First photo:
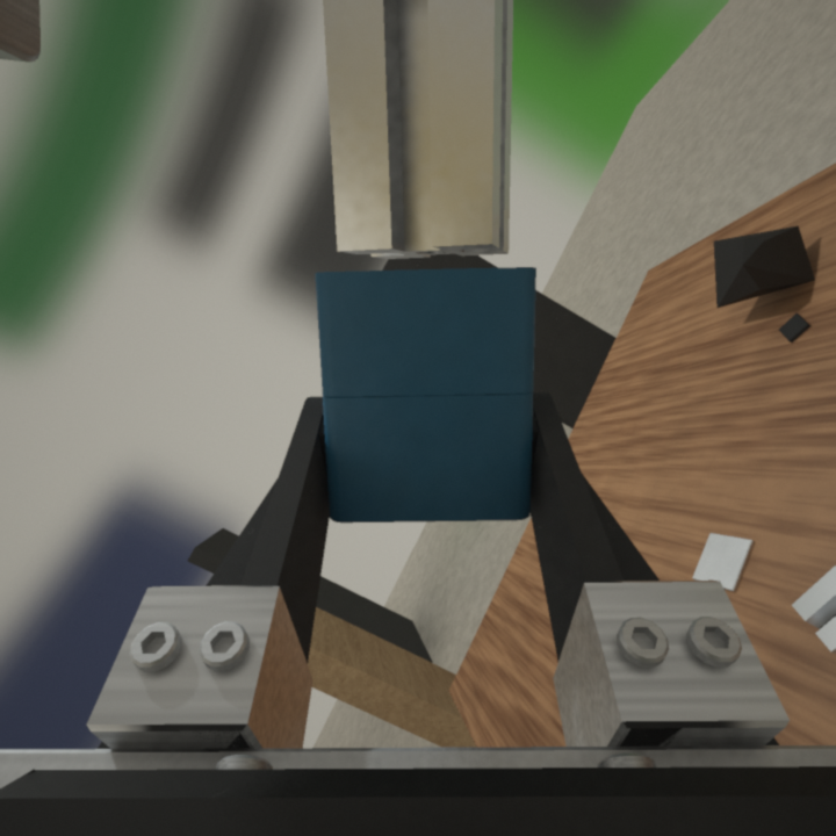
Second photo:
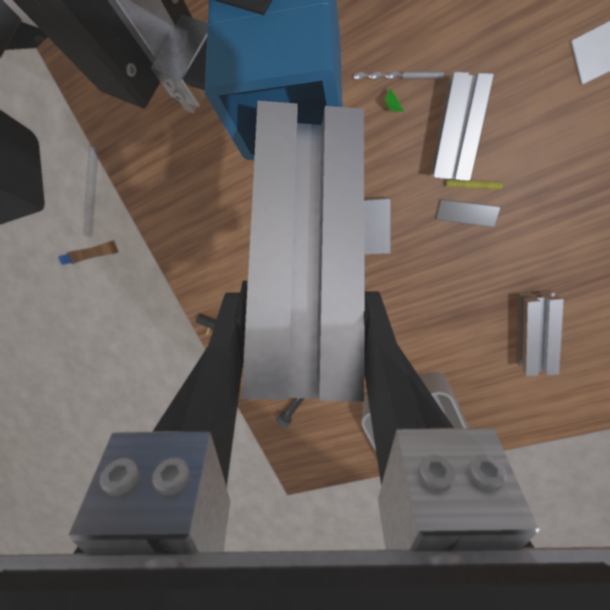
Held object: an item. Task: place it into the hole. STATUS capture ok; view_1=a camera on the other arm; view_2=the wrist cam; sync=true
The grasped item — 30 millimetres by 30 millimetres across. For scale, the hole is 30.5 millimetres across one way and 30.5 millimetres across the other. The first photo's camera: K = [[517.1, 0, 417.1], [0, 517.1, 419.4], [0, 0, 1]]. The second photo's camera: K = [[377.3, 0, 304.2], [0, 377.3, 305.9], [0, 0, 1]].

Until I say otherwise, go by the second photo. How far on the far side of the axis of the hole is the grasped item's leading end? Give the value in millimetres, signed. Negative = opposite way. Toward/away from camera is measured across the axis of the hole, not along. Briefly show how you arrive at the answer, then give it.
The second photo: tip at (306, 137), hole at (281, 122)
The first photo: tip at (430, 252), hole at (425, 276)
Let g be the gap along the axis, d the offset away from the second photo's camera, and s the offset to the right in the second photo
s ≈ 8.1 mm
In the second photo it looks 4.0 mm out along the axis: 0.81 g + 0.59 d - 0.02 s = 4.0
In the first photo it looks 1.3 mm across the axis (right is positive): 0.98 d + 0.2 s = 1.3
Solving: g = 5.4 mm, d = -0.3 mm
Answer: -0.3

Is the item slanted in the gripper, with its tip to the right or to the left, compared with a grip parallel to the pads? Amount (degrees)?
right, 2 degrees

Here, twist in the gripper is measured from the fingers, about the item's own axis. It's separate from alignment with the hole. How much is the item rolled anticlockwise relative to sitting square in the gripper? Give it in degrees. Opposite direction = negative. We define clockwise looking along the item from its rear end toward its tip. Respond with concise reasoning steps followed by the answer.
Across its tip, its midline runs from (259, 134) to (353, 140)
Square in the fingers, that would run from (260, 136) to (353, 138)
So it's rolled about 4° clockwise
Answer: -4

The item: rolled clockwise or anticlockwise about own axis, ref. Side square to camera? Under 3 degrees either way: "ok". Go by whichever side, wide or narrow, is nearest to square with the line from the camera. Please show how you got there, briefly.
Across its tip, its midline runs from (259, 134) to (353, 140)
Square to the camera, that would run from (260, 136) to (353, 138)
So it's rolled about 4° clockwise
Answer: clockwise

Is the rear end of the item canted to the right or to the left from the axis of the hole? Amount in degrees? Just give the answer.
left, 2 degrees

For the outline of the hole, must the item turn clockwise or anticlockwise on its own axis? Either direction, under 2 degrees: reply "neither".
anticlockwise
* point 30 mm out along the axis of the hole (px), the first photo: (422, 112)
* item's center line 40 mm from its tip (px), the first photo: (427, 37)
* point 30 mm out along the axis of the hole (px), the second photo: (281, 209)
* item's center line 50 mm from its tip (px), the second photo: (302, 290)
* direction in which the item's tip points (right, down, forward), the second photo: [0.03, -0.98, 0.17]
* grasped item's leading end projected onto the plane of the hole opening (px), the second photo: (306, 122)
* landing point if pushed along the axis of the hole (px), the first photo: (431, 278)
